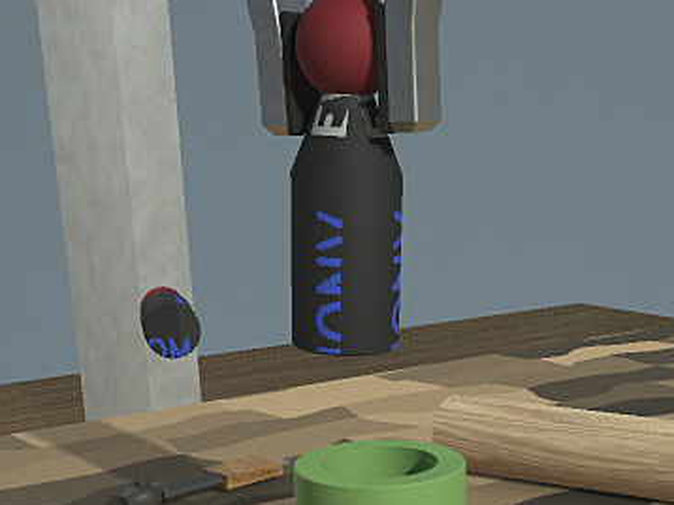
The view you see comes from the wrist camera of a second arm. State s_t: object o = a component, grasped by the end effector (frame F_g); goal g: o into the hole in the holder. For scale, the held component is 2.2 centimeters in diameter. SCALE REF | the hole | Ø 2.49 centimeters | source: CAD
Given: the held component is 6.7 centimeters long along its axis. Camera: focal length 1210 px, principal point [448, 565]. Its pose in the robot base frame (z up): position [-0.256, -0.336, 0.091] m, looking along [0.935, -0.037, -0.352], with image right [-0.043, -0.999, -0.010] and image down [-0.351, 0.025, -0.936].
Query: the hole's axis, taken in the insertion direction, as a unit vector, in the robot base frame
[0.00, 0.00, -1.00]
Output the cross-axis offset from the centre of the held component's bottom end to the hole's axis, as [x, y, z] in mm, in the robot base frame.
[-2.5, -6.4, 0.0]
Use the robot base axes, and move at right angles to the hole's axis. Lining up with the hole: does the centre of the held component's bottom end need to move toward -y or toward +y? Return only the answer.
-y
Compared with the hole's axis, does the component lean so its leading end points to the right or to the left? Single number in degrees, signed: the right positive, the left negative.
-3
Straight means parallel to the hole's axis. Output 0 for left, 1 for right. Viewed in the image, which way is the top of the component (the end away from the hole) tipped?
1
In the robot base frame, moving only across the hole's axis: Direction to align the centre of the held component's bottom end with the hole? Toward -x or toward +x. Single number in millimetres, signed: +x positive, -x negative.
-2.5
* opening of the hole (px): [379, 461]
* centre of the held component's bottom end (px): [345, 345]
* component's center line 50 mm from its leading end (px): [347, 84]
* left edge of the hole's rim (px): [321, 463]
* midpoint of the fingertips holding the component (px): [350, 133]
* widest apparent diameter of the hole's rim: 117 px
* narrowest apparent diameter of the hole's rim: 32 px
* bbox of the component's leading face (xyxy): [294, 335, 396, 356]
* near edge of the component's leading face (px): [345, 356]
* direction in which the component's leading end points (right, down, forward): [-0.04, 0.93, 0.37]
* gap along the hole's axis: 24.3 mm
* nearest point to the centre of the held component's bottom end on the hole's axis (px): [376, 346]
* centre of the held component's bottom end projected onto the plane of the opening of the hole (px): [350, 459]
